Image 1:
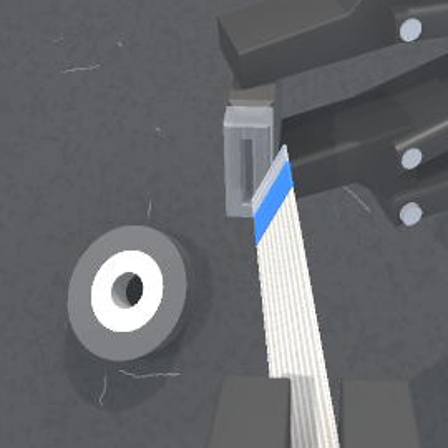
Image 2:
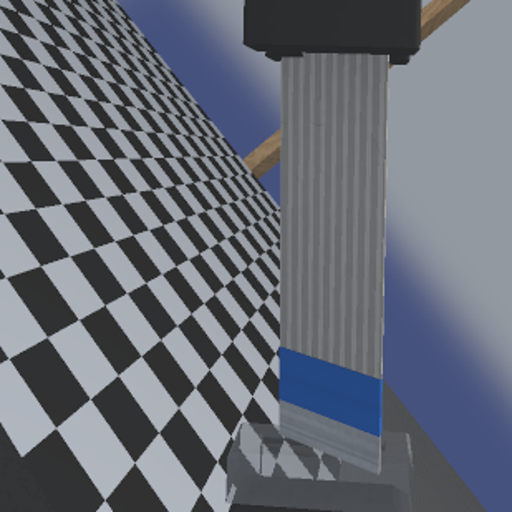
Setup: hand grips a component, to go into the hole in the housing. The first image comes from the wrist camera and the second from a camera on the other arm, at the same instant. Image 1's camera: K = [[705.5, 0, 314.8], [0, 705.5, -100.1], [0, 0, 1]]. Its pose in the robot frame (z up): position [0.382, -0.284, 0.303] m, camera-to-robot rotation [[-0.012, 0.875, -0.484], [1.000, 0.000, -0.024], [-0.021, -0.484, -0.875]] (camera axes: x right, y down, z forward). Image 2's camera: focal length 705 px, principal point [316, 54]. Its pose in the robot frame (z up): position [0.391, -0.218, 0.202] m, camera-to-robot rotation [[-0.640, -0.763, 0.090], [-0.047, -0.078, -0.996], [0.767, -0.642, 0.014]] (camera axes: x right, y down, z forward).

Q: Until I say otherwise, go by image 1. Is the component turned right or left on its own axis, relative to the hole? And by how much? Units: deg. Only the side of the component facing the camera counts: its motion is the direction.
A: Right, 27.0 deg

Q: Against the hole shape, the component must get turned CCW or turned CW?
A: CCW

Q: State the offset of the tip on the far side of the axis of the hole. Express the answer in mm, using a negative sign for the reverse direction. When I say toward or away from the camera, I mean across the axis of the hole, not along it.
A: -1.2

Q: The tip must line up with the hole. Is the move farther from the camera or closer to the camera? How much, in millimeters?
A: Farther, 1.2 mm

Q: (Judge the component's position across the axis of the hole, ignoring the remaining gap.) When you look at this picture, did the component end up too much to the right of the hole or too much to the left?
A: right

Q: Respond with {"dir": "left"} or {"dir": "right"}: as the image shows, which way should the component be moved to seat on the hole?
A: {"dir": "left"}

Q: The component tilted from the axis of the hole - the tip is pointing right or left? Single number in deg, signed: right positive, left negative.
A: -10.3

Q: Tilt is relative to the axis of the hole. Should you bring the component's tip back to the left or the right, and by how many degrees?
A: The right, 10.3°
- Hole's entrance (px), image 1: [247, 173]
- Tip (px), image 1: [268, 172]
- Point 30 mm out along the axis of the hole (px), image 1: [221, 334]
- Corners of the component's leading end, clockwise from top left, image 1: [283, 144], [285, 145], [254, 199], [251, 199]
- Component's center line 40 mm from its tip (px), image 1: [301, 412]
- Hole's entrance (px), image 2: [322, 442]
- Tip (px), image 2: [327, 452]
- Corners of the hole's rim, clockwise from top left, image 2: [263, 434], [383, 442], [383, 449], [260, 441]
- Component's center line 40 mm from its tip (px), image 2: [332, 73]
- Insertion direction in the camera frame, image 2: [-0.03, 1.00, -0.08]
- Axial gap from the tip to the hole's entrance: 0.6 mm
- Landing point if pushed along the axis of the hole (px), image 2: [327, 458]
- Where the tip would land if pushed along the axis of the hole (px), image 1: [268, 170]

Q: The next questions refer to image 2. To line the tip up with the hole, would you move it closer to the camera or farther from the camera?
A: Farther
